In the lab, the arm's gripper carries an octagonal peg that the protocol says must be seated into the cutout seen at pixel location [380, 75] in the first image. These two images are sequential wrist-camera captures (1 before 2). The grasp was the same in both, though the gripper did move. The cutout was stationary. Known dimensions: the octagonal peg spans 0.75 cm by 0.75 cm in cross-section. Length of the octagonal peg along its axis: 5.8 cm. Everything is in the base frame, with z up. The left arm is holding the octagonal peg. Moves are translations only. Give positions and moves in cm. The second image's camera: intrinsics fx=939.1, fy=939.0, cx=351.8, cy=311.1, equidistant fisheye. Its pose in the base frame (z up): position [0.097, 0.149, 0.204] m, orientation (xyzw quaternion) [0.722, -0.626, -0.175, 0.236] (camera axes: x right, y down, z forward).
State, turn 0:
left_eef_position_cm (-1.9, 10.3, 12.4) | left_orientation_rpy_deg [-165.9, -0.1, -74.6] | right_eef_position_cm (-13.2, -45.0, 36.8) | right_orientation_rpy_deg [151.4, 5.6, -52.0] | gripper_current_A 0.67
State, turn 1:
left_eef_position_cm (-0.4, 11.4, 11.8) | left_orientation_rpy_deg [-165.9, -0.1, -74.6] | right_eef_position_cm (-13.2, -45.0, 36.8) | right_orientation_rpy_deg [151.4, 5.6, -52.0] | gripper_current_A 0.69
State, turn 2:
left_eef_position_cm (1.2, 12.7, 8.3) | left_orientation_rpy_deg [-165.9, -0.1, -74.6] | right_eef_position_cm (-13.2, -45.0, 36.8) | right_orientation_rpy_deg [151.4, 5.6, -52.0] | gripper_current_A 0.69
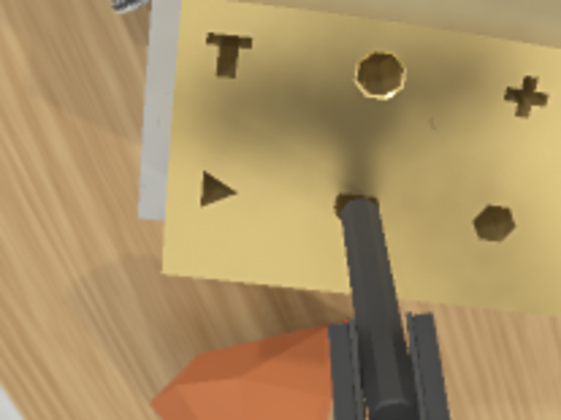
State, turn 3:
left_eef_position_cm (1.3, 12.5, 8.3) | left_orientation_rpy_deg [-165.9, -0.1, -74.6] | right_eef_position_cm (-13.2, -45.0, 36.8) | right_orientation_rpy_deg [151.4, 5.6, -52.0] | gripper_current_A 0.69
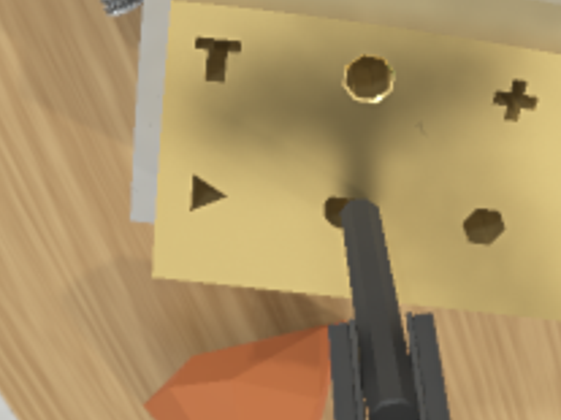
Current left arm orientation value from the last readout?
[-165.9, -0.1, -74.6]
